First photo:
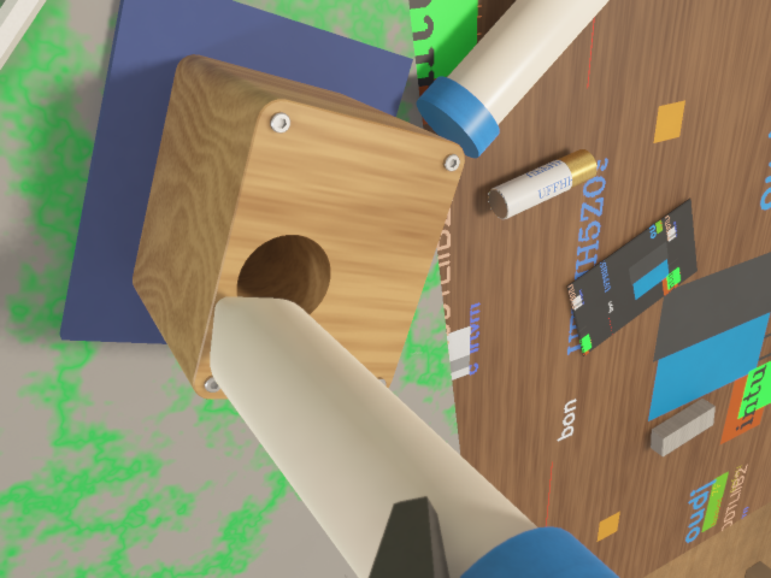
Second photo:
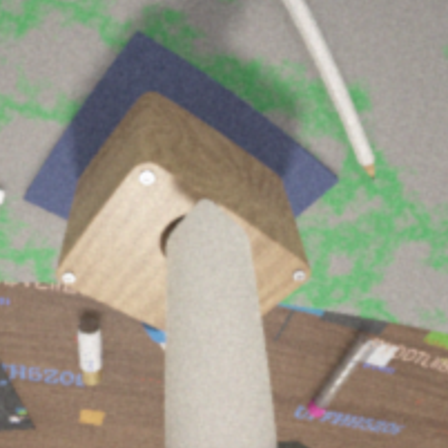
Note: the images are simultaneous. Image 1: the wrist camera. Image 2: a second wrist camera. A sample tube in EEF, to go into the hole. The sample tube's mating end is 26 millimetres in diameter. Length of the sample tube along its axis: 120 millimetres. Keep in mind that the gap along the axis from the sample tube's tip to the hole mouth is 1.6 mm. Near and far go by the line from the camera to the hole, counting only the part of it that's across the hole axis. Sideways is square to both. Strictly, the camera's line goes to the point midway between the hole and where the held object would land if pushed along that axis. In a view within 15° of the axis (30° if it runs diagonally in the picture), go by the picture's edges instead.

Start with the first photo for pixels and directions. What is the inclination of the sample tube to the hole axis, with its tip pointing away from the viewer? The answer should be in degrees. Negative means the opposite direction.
-1.3
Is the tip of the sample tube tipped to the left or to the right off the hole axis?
left
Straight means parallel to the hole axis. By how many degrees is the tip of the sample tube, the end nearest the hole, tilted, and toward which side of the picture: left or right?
1.9° to the left
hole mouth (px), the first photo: (285, 282)
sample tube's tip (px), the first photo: (227, 308)
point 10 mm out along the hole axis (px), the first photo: (300, 297)
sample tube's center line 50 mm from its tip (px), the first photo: (316, 408)
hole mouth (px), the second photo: (196, 242)
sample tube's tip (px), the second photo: (205, 207)
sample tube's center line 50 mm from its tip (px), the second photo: (212, 309)
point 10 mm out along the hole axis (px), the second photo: (197, 259)
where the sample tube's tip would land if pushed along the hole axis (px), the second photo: (204, 204)
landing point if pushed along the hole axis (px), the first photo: (225, 305)
